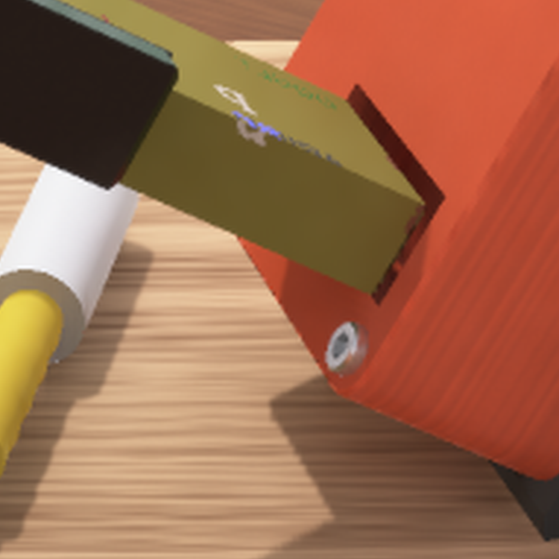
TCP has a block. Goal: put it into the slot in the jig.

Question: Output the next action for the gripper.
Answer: It's lined up and straight, so slide it straight in.

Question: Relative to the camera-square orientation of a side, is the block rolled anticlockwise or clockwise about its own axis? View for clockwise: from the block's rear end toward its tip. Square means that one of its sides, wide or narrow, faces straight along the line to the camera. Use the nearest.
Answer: clockwise
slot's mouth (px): x=367, y=191
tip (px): x=363, y=196
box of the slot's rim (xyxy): [294, 82, 446, 307]
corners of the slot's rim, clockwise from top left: x=356, y=82, x=446, y=196, x=378, y=307, x=294, y=186
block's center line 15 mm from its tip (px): x=263, y=151
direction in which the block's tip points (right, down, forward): [0.84, 0.39, 0.38]
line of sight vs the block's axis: 63 degrees
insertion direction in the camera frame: [0.84, 0.39, 0.37]

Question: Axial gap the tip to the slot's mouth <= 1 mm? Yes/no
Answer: yes
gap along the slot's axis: 0 mm
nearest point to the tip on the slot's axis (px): x=366, y=190
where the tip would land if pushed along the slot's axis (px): x=364, y=197
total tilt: 0 degrees
